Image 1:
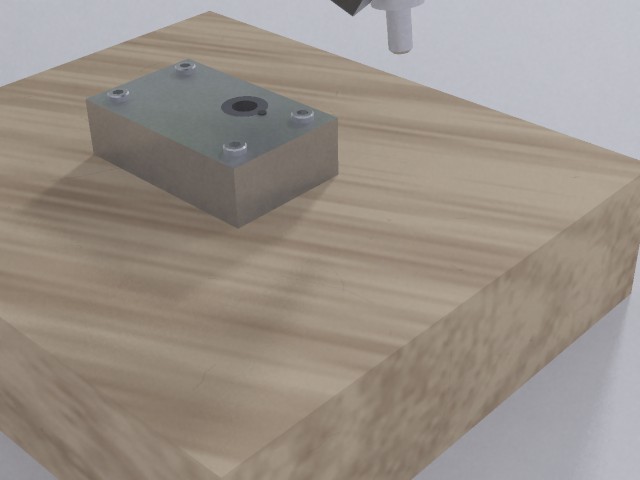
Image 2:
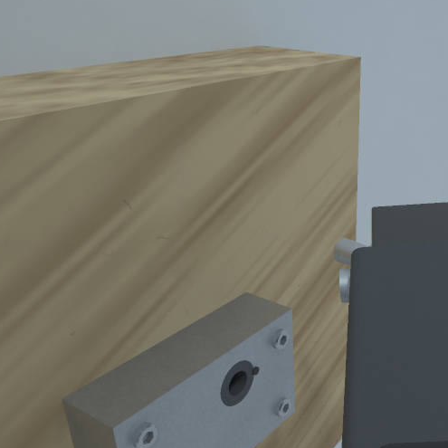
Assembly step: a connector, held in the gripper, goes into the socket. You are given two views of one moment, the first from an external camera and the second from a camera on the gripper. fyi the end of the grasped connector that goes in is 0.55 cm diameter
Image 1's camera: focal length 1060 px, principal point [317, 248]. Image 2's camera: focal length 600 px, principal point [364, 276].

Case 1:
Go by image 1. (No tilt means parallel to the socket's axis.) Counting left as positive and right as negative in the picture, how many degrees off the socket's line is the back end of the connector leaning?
5°
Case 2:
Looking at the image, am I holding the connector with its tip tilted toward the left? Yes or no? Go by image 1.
No
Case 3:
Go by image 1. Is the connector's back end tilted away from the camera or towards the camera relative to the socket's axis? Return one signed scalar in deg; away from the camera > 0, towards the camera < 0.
6
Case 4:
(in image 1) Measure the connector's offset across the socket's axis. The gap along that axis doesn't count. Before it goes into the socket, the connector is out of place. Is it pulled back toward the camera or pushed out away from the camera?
Pushed out
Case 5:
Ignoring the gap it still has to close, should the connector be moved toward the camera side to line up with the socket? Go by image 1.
Yes
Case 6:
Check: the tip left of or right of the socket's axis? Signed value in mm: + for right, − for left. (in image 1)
35.4
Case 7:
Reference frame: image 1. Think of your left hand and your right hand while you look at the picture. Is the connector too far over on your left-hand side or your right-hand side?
It's too far over on the right-hand side.
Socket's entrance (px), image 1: [244, 106]
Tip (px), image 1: [401, 51]
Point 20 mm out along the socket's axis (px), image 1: [239, 22]
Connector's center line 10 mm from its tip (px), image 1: [398, 7]
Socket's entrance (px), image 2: [237, 383]
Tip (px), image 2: [339, 249]
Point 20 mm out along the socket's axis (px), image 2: [310, 416]
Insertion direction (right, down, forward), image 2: [-0.85, -0.26, 0.46]
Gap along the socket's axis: 11.0 mm
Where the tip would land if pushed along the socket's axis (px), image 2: [299, 237]
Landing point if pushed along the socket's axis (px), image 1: [399, 96]
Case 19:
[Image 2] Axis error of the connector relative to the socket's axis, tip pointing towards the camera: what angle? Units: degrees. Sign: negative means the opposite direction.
-6
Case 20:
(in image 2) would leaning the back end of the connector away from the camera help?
yes
